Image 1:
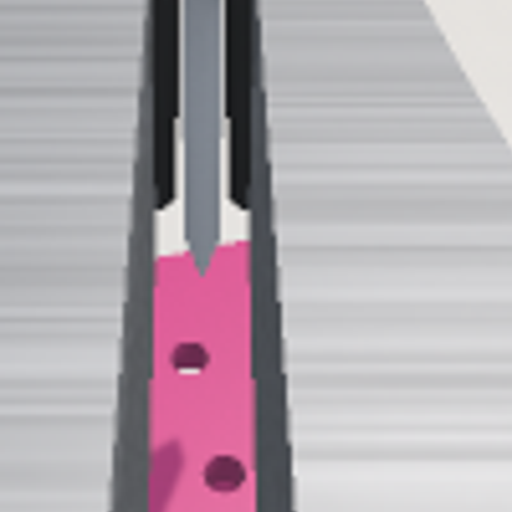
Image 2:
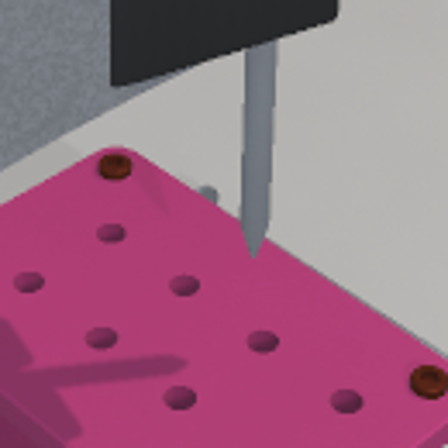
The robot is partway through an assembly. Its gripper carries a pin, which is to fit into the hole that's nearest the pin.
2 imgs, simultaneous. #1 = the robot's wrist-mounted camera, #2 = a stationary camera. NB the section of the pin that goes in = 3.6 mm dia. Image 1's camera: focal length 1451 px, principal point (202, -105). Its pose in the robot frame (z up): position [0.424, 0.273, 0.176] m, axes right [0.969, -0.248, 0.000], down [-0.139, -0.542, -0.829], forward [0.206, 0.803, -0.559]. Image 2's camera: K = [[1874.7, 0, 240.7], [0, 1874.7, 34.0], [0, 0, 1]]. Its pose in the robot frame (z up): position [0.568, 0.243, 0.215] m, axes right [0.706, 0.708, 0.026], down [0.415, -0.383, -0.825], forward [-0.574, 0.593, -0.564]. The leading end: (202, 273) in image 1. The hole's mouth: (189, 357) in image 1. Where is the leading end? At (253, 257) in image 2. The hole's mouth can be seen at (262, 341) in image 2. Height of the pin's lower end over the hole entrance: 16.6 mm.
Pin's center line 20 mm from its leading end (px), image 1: (202, 126)
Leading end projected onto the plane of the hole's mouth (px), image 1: (202, 379)
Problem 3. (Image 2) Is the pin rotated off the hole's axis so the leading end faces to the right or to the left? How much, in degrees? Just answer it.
0°
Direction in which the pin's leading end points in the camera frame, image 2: [-0.03, 0.83, 0.56]
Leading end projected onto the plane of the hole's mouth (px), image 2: (249, 355)
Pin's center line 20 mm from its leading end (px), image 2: (258, 126)
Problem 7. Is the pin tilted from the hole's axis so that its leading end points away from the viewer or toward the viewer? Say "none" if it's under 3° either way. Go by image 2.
none
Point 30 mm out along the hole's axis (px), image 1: (187, 156)
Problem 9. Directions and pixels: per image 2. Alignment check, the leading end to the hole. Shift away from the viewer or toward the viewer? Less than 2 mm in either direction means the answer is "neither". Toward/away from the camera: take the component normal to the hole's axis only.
Away
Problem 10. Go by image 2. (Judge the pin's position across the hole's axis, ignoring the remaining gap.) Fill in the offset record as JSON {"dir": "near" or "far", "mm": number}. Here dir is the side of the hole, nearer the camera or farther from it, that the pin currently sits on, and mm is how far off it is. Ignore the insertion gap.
{"dir": "near", "mm": 2.7}
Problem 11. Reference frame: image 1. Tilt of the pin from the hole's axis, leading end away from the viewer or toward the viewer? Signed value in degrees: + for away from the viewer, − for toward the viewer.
0
